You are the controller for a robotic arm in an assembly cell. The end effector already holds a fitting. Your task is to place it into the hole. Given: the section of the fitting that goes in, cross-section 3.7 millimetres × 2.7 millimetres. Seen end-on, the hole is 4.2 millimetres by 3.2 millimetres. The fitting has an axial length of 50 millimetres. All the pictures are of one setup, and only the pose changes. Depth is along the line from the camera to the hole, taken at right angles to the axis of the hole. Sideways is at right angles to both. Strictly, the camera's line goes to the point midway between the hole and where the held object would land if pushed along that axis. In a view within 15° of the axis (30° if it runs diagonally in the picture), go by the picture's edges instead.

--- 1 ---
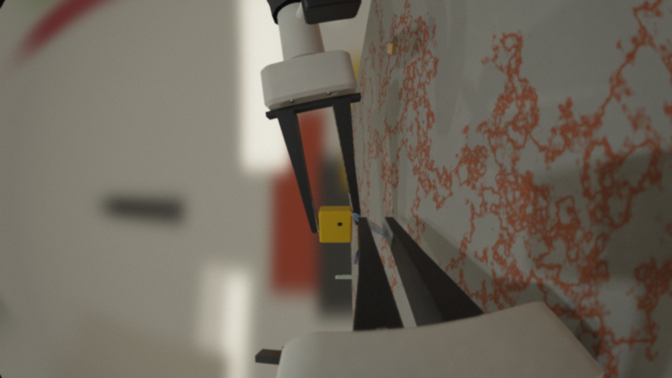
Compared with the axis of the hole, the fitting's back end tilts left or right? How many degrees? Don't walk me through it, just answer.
Right, 24.8°

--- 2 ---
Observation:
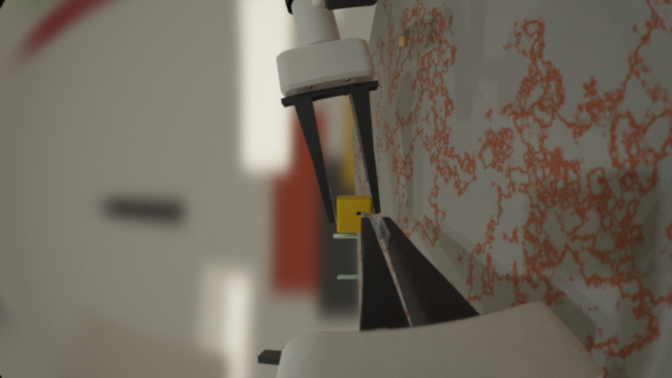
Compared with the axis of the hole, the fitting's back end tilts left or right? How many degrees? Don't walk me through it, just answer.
Right, 9.0°

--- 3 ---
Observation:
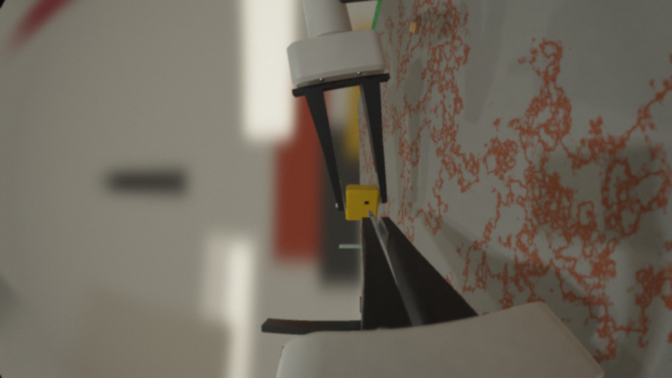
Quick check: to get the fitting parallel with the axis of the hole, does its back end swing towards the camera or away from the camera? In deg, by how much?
Away, 7.3°
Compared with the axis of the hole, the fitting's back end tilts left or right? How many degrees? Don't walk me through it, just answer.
Right, 2.7°

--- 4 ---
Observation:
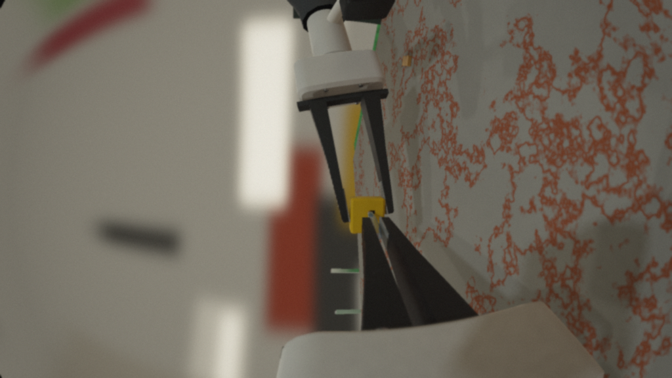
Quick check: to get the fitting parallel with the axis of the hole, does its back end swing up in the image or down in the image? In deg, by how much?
Up, 9.0°
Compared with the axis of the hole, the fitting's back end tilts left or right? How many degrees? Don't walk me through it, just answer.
Left, 0.6°

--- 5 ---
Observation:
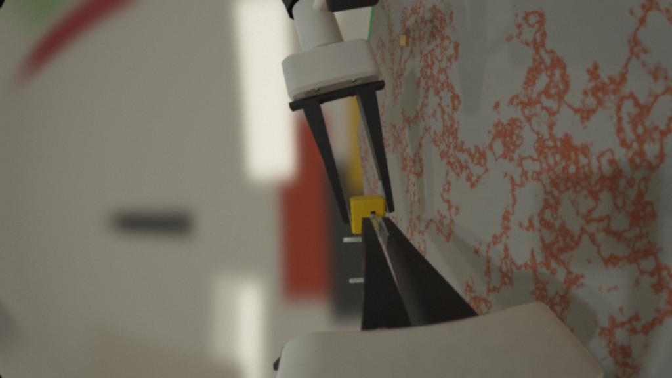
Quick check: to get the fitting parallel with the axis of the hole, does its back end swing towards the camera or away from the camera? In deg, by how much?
Away, 4.6°
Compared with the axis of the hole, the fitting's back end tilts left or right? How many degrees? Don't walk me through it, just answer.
Left, 1.4°

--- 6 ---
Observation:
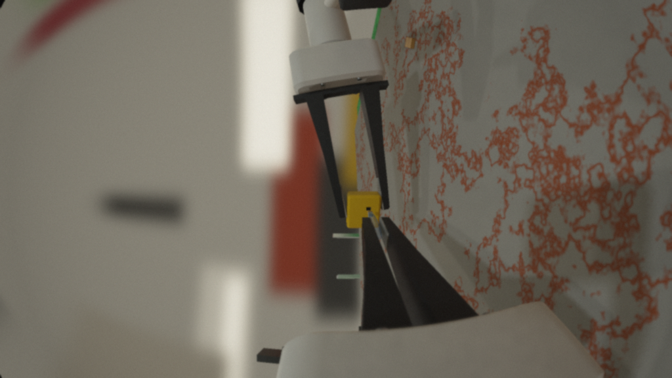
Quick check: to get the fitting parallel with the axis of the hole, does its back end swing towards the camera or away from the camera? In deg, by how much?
0.0°
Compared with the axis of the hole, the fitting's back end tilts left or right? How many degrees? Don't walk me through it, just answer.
0.0°
